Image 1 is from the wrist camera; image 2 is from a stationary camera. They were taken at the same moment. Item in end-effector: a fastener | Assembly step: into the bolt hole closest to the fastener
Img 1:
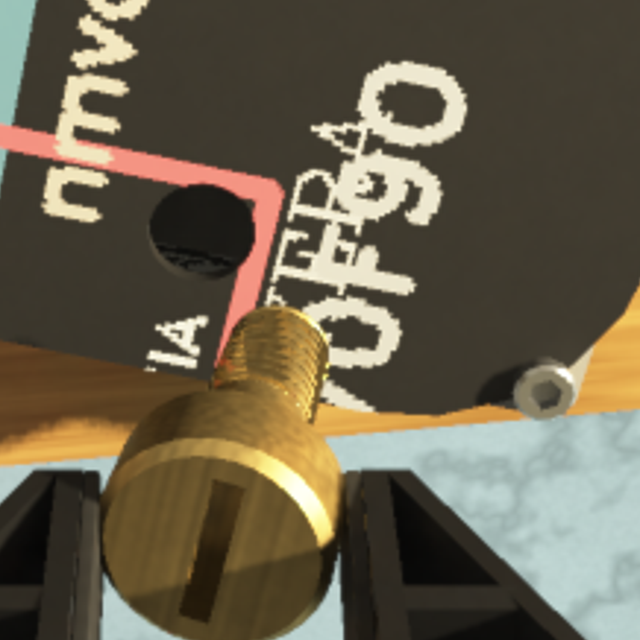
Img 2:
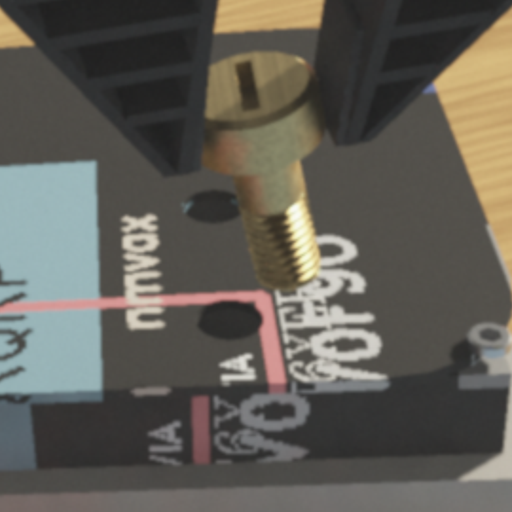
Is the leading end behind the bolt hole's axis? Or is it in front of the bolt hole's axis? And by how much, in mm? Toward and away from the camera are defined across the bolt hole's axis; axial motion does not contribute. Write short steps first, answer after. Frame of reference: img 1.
Img 1: leading end at (279, 349), bolt hole at (202, 232)
Img 2: leading end at (288, 271), bolt hole at (229, 319)
Let g be the gap along the axis, d the offset away from img 1's camera, and s the offset to the right in img 1
s ≈ 5.6 mm
In img 1 it looks 8.7 mm out along the axis: 0.4 g + 0.91 d - 0.05 s = 8.7
In img 2 it looks 5.7 mm out along the axis: 0.8 g - 0.57 d + 0.2 s = 5.7
Solving: g = 9.7 mm, d = 5.6 mm
Final answer: 5.6 mm behind
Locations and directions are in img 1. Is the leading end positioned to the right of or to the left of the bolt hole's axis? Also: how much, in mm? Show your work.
Leading end at (279, 349), bolt hole at (202, 232)
Gap along the axis ≈ 9.8 mm
Pushed straight in, it lands at (274, 293)
Its miss has a component of 70.6 px to the right
Scale that way ≈ 12.54 px/mm
Offset = 70.6 / 12.54 = 5.6 mm
Final answer: 5.6 mm right
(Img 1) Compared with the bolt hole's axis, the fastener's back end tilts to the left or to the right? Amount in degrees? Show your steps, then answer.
Leading end at (279, 349)
20 mm back along its center line: (231, 490)
If it were straight, that would be at (290, 491)
The difference has a component of 58.1 px to the left
At about 15.43 px/mm, that's 58.1 / 15.43 = 3.8 mm
Its back end leans asin(3.8 / 20) = 11° that way, so its leading end points to the right
Final answer: 11° left
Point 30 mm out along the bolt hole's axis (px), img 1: (199, 421)
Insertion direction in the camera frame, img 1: [0.00, -0.36, 0.93]
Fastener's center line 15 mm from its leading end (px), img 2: (266, 172)
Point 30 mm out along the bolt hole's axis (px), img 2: (226, 113)
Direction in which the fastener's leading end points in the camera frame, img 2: [0.30, 0.78, 0.54]
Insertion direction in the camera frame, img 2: [0.11, 0.83, 0.54]
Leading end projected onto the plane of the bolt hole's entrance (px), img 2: (288, 335)
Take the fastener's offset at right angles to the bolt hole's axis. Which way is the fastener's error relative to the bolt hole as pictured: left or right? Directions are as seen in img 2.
Right
